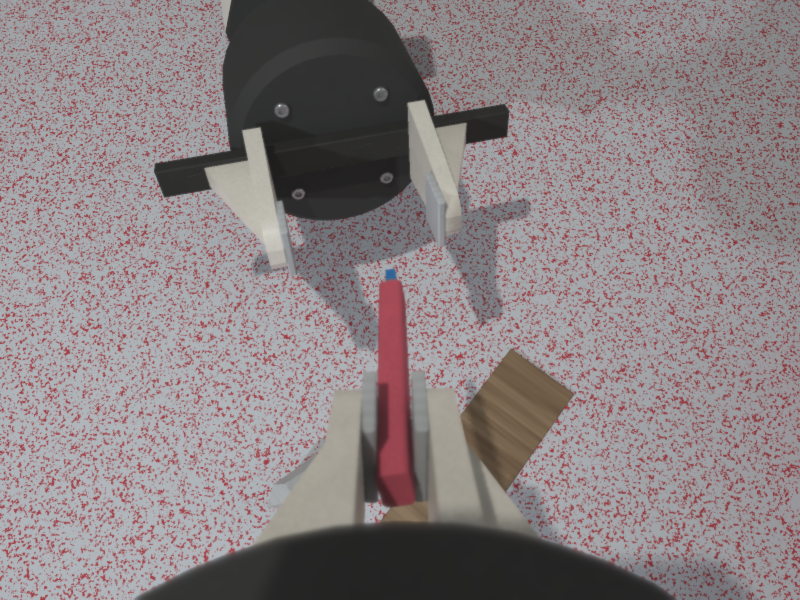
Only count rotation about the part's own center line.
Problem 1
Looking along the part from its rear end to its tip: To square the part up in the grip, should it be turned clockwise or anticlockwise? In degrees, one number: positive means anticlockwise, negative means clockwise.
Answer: -9.1
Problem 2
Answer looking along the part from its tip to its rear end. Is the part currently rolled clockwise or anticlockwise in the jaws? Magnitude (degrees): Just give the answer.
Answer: clockwise, 9.1 degrees
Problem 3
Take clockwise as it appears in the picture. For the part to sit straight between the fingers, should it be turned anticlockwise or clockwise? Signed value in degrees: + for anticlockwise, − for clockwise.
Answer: -9.1
